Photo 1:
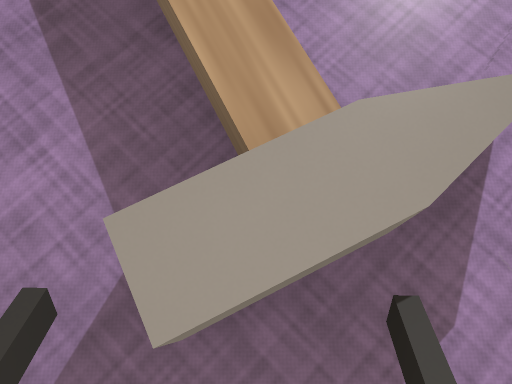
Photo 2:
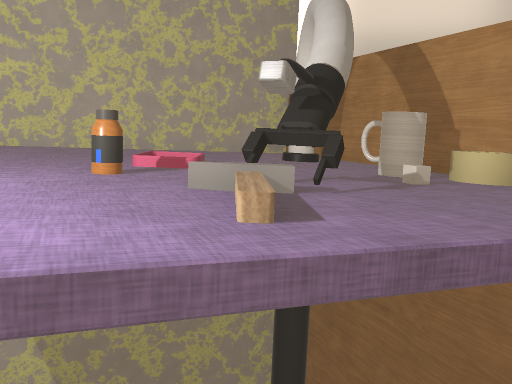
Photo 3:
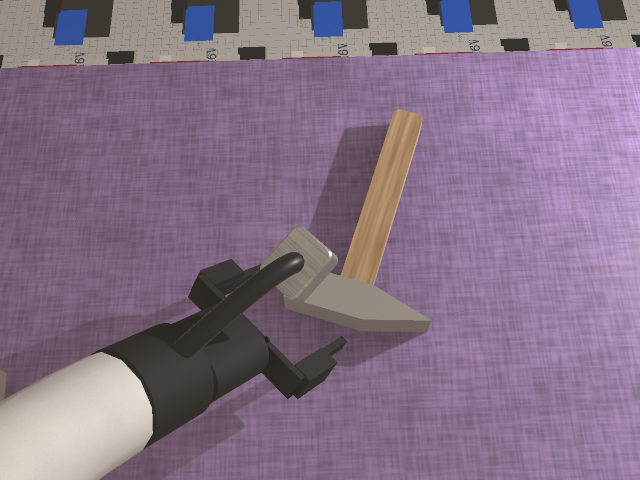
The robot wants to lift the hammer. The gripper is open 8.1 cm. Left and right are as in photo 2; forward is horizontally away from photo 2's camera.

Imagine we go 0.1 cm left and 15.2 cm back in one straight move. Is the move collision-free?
No
